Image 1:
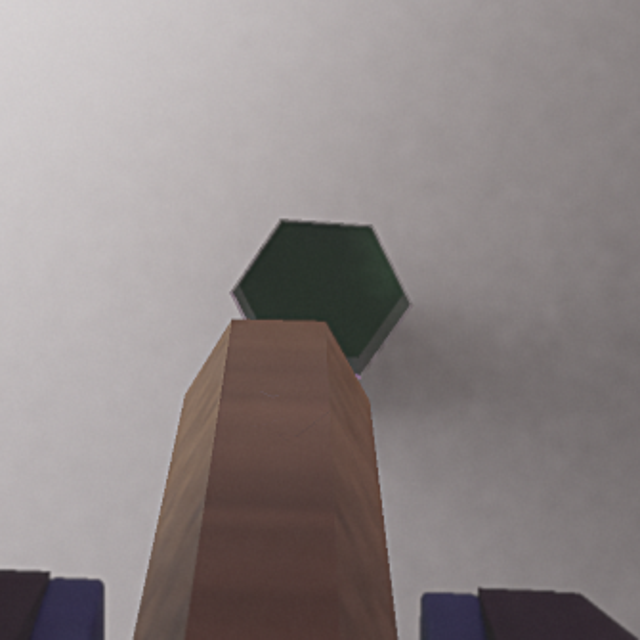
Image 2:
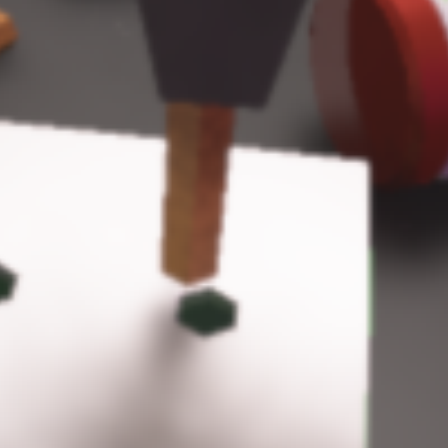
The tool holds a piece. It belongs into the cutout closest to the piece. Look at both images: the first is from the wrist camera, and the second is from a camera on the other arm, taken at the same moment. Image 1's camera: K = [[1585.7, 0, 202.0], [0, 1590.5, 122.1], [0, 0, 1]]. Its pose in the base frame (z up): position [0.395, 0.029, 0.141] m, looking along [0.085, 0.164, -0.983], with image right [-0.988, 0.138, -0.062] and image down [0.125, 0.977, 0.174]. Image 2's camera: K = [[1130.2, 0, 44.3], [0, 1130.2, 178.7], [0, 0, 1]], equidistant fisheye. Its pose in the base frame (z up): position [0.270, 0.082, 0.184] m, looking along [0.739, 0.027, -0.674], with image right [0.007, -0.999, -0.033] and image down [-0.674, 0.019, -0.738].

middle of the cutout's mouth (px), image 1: (321, 299)
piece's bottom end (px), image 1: (277, 396)
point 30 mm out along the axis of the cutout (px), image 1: (328, 471)
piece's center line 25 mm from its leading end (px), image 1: (268, 576)
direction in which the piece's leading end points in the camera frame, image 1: [0.06, -0.17, 0.98]
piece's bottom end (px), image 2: (189, 263)
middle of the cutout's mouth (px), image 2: (207, 311)
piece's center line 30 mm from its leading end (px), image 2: (199, 127)
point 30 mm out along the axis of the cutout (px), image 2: (220, 183)
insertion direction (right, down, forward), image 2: [0.03, 0.74, 0.67]
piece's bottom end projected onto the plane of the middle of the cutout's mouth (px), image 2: (186, 297)
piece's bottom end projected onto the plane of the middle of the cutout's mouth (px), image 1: (279, 353)
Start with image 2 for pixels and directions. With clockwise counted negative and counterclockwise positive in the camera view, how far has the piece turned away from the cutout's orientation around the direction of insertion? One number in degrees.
+3°
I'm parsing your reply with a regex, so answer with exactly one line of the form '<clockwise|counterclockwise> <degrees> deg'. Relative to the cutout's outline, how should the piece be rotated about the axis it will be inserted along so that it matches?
clockwise 3 deg
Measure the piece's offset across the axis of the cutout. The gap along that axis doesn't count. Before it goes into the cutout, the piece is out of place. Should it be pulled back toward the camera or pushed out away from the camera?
Pulled back
